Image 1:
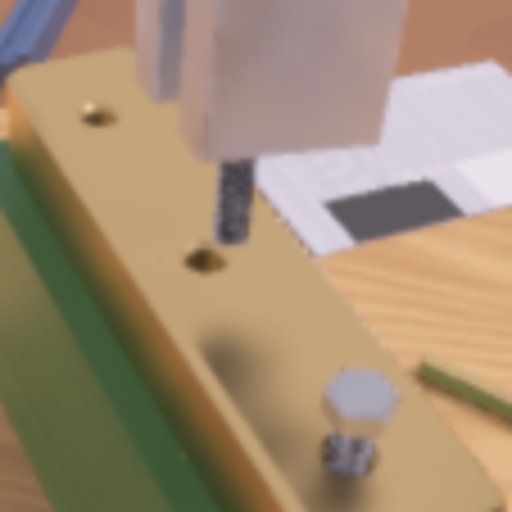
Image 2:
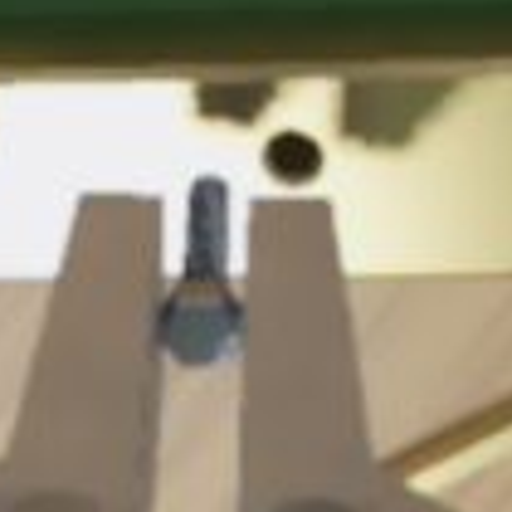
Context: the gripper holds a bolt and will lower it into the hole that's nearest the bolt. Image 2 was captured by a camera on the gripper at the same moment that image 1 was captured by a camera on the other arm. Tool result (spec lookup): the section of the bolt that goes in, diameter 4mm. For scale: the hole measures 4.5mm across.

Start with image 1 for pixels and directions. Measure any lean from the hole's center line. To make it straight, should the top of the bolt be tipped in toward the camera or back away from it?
It should be tipped 7 degrees in toward the camera.
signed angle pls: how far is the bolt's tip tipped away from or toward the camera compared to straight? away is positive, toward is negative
-7°
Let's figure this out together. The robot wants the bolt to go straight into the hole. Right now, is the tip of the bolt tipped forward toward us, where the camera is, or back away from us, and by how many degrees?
Forward toward us, 7 degrees.
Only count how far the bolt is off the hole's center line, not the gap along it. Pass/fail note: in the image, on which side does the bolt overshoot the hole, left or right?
Right
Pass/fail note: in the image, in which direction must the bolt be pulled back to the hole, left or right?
Left
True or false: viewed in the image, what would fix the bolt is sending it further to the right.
False
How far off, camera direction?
6 mm too close to the camera.
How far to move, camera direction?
6 mm away from the camera.
